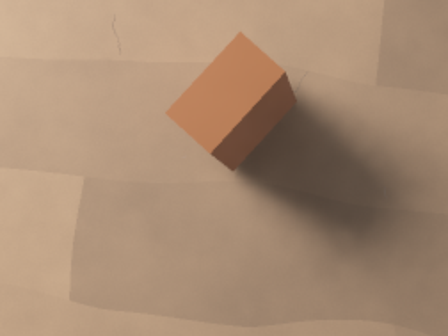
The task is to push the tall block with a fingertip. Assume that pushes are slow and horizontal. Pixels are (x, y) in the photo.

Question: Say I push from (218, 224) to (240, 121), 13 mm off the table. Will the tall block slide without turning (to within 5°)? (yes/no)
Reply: yes

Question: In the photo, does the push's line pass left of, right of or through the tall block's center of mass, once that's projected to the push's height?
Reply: Through it

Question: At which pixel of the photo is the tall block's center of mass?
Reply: (236, 106)

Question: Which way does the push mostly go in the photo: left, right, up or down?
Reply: up
